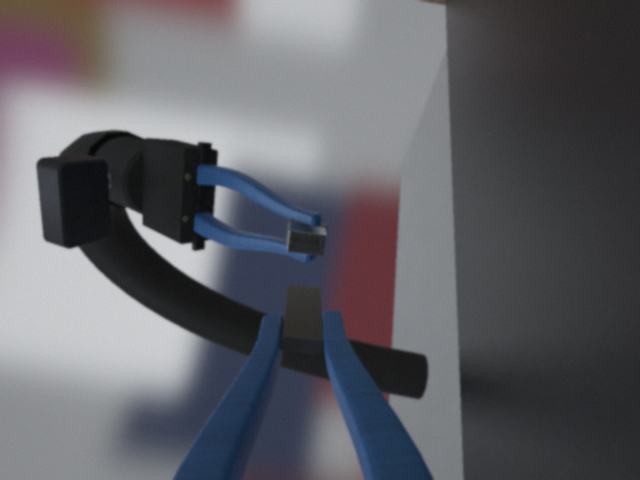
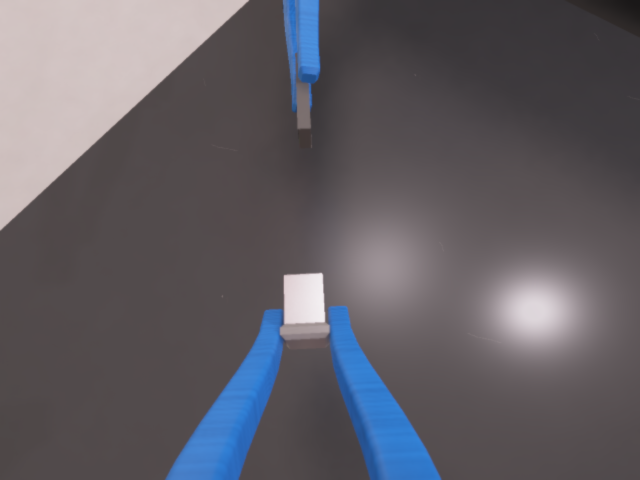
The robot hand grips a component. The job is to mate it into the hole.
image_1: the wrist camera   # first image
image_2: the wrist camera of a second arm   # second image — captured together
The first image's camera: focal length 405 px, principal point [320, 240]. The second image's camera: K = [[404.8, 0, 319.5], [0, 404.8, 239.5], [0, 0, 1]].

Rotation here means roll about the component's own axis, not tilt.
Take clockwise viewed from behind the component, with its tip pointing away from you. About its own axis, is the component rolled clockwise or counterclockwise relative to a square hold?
clockwise
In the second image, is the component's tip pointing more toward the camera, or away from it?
toward
